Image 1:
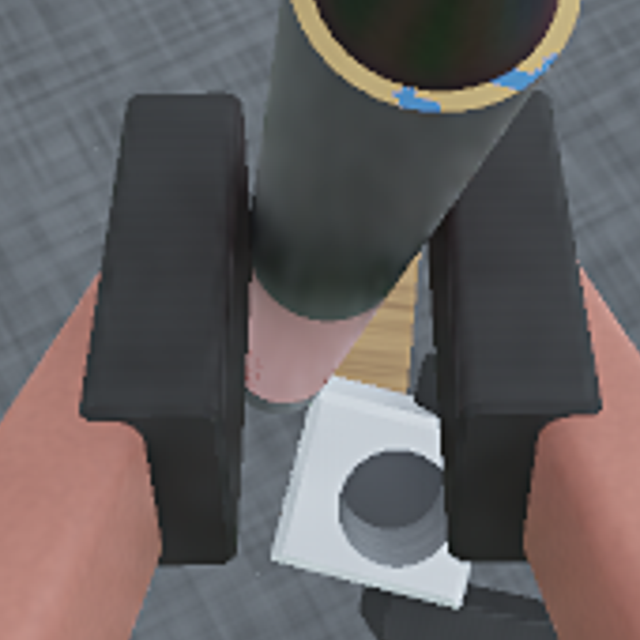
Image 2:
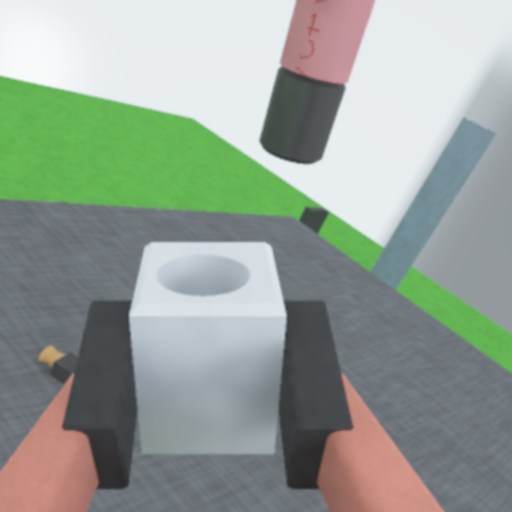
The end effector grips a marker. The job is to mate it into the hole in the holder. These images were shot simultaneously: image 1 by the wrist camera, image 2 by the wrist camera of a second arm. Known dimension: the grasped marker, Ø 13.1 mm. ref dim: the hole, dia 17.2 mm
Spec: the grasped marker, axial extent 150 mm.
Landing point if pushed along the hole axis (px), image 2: (283, 229)
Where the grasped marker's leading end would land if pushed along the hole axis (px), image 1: (283, 358)
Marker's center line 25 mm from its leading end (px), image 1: (289, 338)
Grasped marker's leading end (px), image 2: (289, 153)

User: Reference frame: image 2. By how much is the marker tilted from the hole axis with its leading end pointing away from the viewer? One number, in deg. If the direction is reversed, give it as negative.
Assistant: +2
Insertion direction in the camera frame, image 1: [0.00, 0.00, 1.00]
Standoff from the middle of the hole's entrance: 15.7 mm
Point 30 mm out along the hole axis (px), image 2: (202, 94)
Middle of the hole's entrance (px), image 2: (203, 274)
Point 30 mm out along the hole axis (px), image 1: (406, 549)
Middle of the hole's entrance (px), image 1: (397, 508)

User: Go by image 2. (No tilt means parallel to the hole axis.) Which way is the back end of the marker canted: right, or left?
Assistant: It's canted right.

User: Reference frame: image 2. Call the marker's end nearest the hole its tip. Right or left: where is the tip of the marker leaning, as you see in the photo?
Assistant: left
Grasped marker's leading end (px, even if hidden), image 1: (278, 366)

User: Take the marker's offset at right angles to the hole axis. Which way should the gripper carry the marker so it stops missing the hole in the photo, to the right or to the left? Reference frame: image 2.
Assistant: It should carry it to the left.

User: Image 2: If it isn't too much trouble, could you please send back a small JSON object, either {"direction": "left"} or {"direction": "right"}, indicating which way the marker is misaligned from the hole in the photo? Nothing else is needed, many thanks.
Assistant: {"direction": "right"}
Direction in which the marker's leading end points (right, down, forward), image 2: [-0.22, 0.78, 0.59]
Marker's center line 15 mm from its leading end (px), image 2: (313, 71)

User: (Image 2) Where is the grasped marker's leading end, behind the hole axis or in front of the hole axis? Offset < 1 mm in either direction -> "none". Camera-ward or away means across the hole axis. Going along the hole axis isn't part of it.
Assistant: Behind

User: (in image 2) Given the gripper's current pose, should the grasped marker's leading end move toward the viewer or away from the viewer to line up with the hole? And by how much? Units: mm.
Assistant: 22.5 mm toward
